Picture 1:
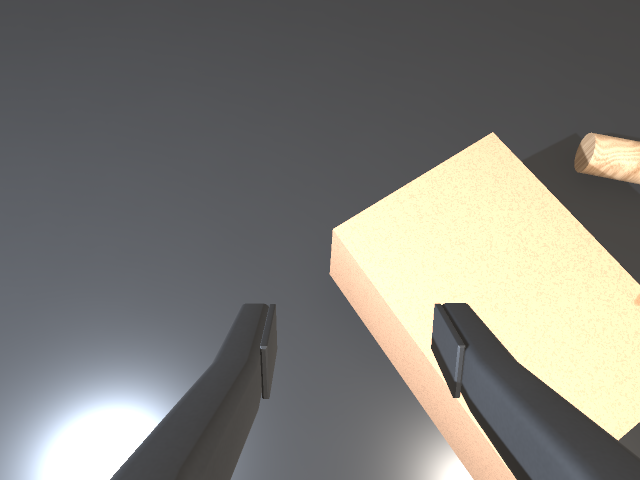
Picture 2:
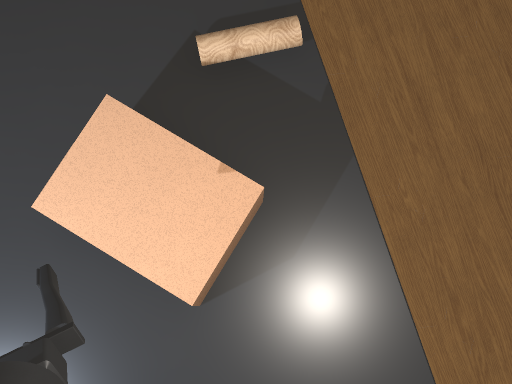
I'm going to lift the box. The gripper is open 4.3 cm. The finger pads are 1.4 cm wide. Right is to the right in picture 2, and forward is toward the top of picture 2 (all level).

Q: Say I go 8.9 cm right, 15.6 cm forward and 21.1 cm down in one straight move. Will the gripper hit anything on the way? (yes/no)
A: yes
